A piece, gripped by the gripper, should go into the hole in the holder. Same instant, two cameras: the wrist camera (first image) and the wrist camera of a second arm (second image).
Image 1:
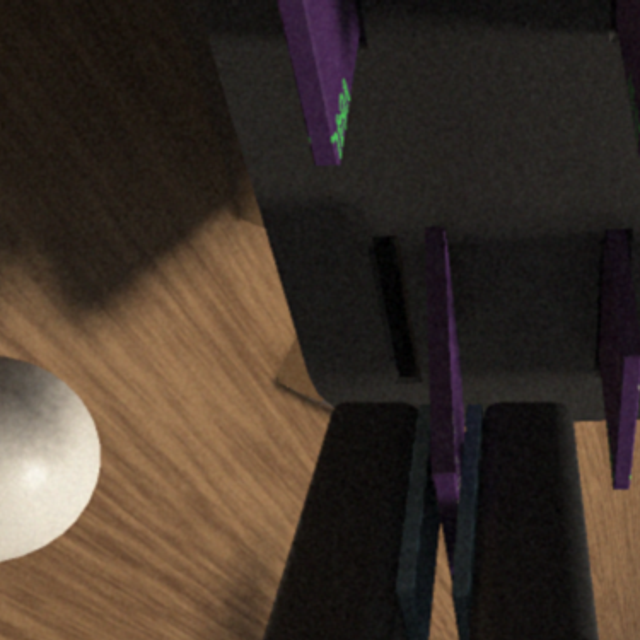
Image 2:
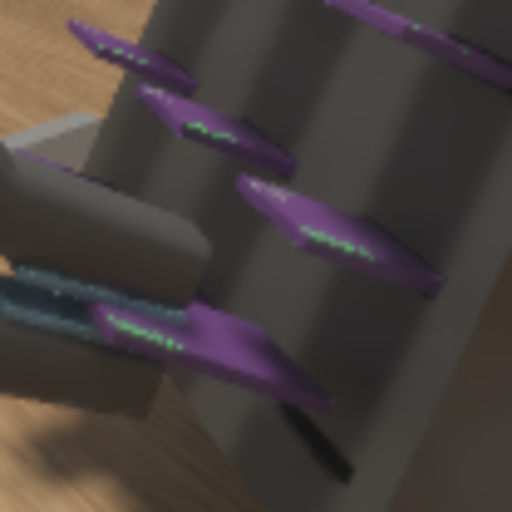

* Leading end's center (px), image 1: (444, 301)
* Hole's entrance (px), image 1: (396, 315)
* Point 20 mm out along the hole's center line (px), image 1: (386, 444)
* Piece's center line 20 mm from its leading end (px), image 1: (450, 441)
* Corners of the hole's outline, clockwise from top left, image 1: (371, 240), (393, 239), (417, 380), (398, 381)
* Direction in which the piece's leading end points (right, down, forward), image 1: [-0.10, -0.80, 0.59]
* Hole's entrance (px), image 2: (311, 437)
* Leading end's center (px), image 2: (291, 368)
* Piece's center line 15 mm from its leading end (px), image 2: (197, 336)
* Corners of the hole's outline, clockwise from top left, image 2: (281, 390), (352, 471), (343, 488), (274, 406)
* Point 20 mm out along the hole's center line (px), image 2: (177, 400)
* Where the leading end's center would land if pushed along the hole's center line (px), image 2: (314, 375)
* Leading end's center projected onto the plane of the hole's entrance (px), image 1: (445, 279)

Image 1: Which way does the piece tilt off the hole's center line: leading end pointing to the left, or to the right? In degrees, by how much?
3.3° left

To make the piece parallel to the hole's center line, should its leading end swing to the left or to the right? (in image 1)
Right

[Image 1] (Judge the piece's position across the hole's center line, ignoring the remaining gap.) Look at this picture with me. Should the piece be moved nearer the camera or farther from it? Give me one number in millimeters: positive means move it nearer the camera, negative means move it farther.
-7 mm

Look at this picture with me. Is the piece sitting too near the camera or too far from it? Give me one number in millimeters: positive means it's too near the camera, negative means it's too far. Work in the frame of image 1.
+7 mm

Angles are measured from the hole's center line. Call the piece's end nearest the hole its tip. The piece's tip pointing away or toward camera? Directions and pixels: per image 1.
toward

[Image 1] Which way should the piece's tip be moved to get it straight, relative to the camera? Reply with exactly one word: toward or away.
away
